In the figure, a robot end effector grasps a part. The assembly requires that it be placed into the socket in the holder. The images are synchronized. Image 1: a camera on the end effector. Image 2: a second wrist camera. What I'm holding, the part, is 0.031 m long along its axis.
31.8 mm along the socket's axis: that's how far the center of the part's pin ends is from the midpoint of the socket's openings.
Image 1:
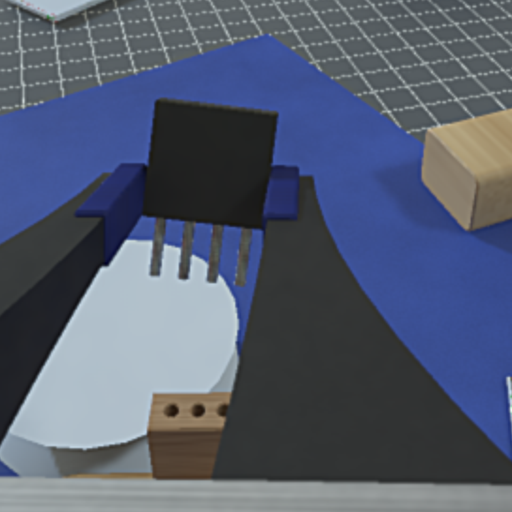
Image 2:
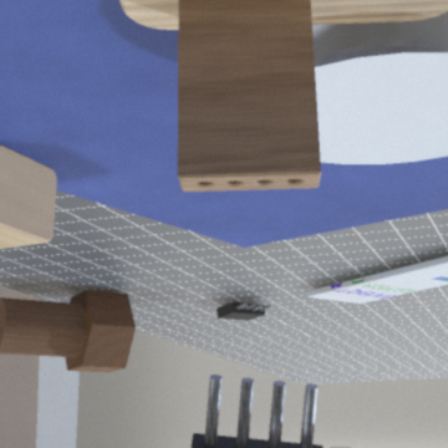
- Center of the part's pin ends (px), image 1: (197, 279)
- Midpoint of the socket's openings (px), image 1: (211, 409)
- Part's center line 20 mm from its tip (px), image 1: (210, 169)
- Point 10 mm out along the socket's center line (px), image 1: (208, 375)
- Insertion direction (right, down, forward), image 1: [-0.02, 0.86, 0.52]
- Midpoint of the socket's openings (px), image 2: (249, 183)
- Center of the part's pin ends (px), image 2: (263, 381)
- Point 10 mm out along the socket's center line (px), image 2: (251, 241)
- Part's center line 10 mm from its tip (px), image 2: (258, 442)
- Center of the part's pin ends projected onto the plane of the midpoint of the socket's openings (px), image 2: (257, 188)
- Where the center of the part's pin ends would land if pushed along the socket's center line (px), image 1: (205, 395)
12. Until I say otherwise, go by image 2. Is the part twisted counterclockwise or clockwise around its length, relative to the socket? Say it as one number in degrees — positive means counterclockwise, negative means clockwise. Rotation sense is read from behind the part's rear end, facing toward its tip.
-1.9
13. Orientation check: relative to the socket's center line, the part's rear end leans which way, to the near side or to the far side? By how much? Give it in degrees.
28.6° to the far side
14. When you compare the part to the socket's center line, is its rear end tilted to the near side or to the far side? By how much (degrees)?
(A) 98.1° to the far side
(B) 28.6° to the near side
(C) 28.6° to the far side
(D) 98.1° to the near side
C
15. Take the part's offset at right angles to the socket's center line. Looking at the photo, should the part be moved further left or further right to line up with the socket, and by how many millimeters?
Further left, 1.3 mm
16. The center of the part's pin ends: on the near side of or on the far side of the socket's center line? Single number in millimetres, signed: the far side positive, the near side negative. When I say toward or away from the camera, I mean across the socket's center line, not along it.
+3.2
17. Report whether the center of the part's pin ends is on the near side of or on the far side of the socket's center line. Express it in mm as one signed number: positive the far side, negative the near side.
+3.2
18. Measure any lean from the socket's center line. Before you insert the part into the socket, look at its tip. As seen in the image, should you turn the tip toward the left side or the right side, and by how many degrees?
The left side, 6.5 degrees
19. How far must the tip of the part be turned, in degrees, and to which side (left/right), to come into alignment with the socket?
6.5 degrees, left
